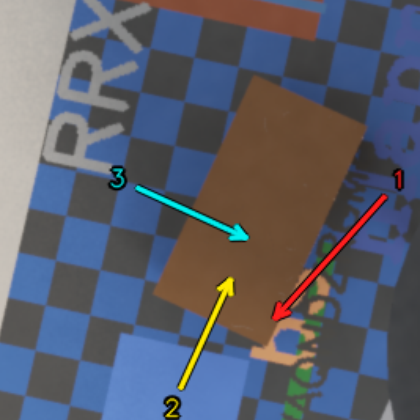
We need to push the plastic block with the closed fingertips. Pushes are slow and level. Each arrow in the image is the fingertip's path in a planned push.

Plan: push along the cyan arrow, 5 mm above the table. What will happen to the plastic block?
It slides, and turns counterclockwise by about 20° (seen from above).
